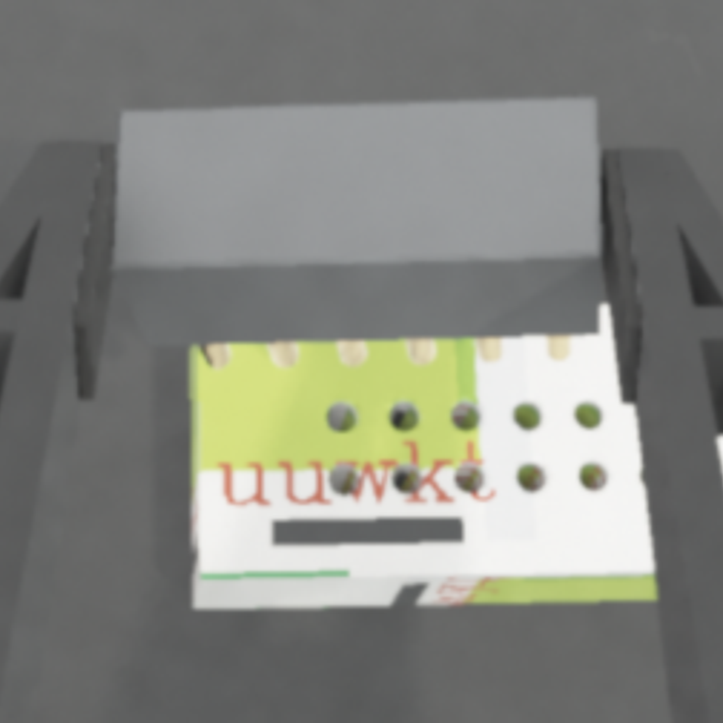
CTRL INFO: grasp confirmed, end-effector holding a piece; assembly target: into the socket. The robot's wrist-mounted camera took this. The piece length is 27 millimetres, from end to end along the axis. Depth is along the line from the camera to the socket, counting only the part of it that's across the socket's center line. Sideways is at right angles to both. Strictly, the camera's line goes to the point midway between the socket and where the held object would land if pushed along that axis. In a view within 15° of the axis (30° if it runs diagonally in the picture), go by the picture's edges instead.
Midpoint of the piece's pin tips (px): (387,320)
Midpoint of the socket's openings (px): (499,445)
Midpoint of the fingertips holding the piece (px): (360,181)
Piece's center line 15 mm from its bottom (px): (370,249)
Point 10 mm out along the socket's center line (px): (519,414)
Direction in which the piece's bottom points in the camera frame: [0.07, 0.43, 0.90]
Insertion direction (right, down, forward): [-0.13, 0.39, 0.91]
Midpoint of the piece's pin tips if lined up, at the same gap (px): (536,388)
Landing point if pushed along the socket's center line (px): (362,383)

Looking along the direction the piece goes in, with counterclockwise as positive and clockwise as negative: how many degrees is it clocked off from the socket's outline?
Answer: -3°

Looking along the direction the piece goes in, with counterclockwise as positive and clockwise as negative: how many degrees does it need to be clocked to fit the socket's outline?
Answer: 3°

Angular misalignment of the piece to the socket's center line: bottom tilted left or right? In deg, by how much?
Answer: 11° right

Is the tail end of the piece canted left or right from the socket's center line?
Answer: Left
